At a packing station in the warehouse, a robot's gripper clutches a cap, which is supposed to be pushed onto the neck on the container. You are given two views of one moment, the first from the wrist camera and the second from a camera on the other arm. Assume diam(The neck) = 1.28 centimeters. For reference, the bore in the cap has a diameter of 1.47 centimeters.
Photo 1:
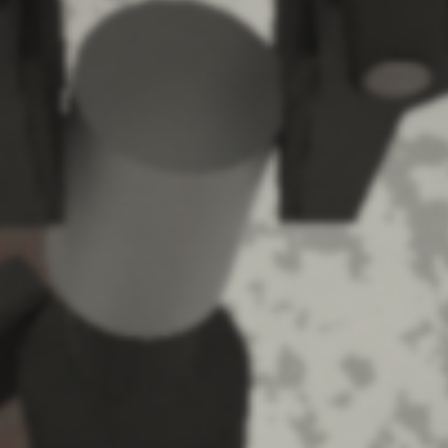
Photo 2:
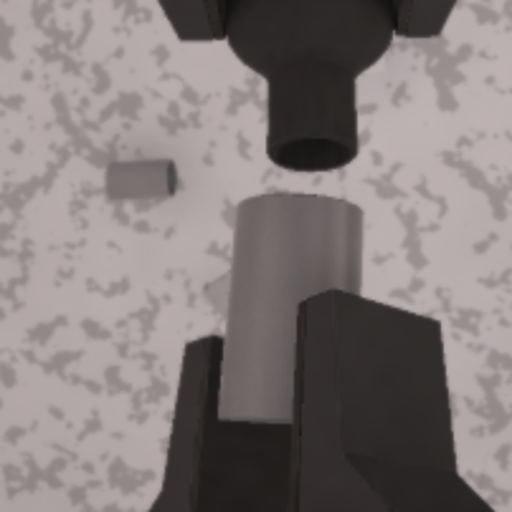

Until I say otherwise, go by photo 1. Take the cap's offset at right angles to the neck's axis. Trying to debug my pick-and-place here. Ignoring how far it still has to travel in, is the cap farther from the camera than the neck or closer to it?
Closer
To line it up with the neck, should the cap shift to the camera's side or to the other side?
the other side
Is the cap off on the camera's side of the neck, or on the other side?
the camera's side
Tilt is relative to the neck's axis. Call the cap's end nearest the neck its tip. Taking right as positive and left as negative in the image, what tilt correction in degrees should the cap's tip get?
8°
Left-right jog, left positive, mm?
1.2 mm
